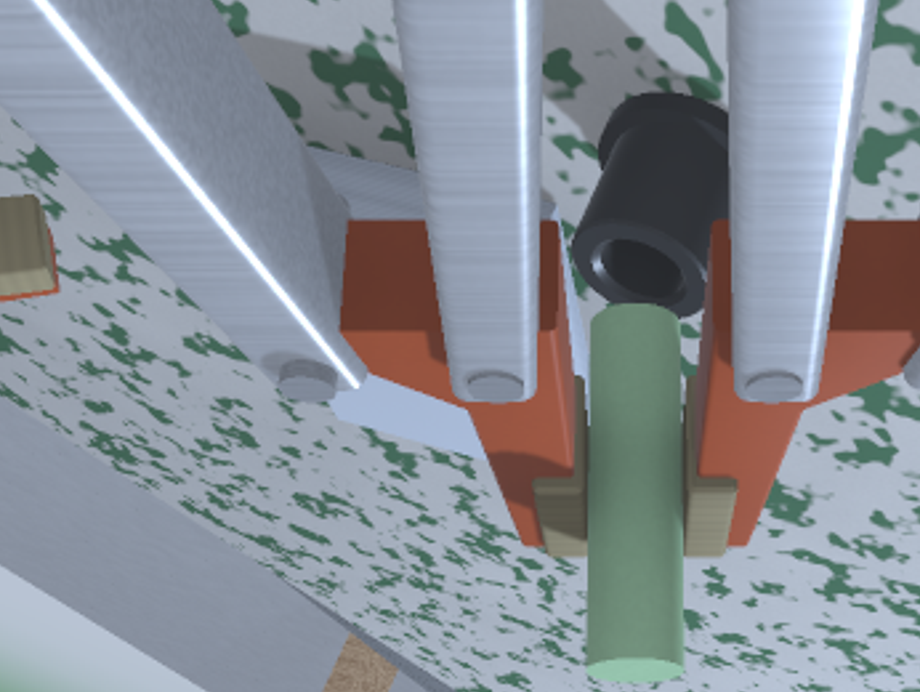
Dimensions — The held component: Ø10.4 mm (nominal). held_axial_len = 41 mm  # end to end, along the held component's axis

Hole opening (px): (639, 274)
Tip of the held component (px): (635, 326)
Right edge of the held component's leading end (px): (679, 331)
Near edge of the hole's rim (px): (649, 250)
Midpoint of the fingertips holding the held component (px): (635, 505)
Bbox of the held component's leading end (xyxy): [590, 302, 680, 348]
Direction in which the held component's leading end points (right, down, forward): [0.00, -0.96, 0.28]
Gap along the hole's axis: 10 mm
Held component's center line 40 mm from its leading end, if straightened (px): (506, 634)
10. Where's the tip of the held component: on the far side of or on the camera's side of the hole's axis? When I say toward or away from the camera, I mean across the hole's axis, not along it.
Camera's side
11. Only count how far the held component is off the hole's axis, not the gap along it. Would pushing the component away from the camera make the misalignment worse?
No
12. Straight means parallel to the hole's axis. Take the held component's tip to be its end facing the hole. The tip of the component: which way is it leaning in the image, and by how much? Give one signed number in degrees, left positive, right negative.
20°
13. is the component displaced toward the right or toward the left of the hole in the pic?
toward the right
